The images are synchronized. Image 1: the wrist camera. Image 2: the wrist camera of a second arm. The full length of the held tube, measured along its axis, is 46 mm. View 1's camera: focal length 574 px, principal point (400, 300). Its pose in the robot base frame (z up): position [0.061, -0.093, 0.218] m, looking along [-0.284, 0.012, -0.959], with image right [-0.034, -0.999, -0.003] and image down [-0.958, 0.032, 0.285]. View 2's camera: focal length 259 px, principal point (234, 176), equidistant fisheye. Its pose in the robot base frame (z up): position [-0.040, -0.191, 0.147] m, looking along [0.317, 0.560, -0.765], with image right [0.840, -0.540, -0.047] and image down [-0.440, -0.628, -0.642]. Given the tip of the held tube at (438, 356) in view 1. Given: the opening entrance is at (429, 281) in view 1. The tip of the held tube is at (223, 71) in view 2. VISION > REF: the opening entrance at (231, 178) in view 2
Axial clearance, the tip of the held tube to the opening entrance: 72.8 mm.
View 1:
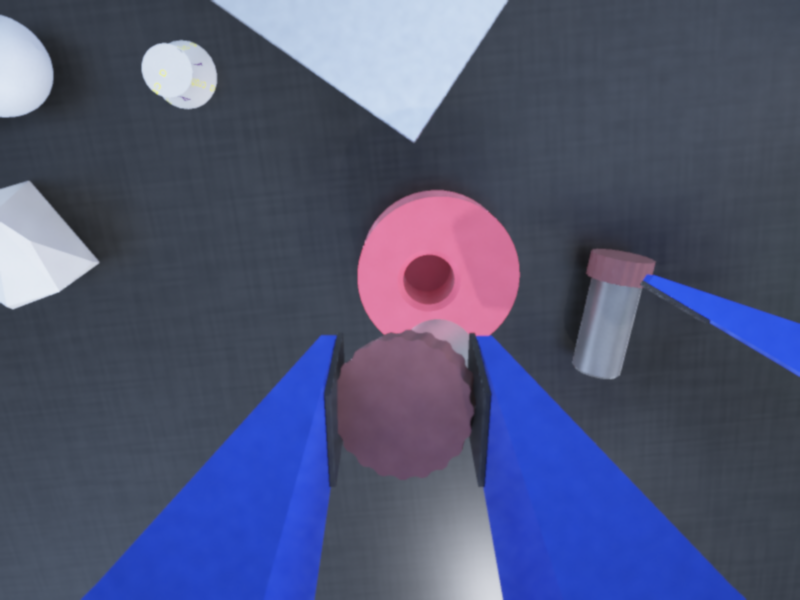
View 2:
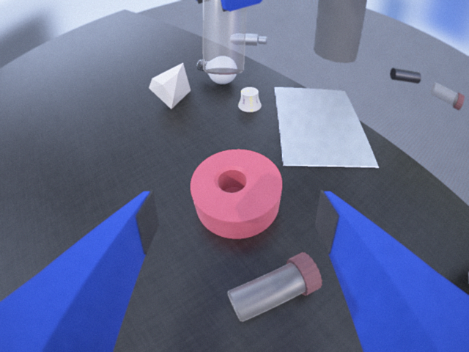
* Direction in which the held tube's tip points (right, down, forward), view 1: [0.19, -0.08, 0.98]
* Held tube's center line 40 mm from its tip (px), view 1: (407, 399)
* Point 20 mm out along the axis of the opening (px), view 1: (432, 297)
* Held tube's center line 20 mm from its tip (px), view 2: (224, 26)
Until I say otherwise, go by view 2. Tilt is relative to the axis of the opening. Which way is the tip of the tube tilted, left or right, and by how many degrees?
Left, 5 degrees
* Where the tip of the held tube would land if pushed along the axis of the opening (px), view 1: (425, 278)
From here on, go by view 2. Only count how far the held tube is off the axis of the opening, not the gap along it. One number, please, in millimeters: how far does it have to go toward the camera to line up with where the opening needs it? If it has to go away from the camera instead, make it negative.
+1.4 mm
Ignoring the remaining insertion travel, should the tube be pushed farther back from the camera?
No.
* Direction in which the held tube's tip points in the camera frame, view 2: [-0.03, 0.82, 0.57]
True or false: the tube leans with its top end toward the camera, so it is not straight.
False
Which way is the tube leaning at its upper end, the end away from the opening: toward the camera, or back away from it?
Back away from it
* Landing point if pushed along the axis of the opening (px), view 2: (232, 177)
